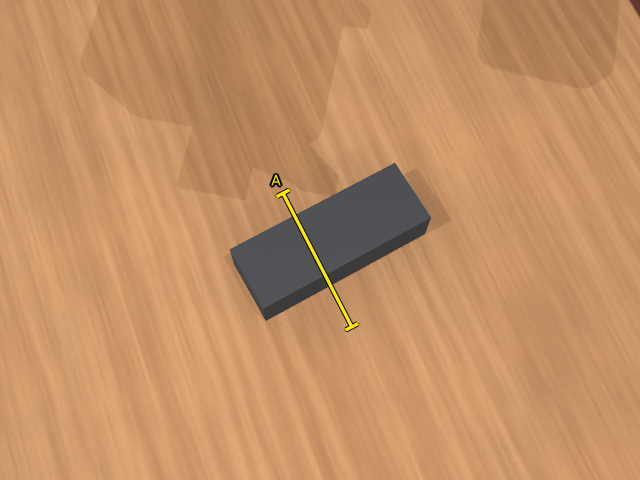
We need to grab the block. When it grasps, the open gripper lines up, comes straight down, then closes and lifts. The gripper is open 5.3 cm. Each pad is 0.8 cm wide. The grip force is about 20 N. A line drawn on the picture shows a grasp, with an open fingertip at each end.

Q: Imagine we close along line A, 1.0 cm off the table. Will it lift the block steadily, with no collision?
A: Yes.
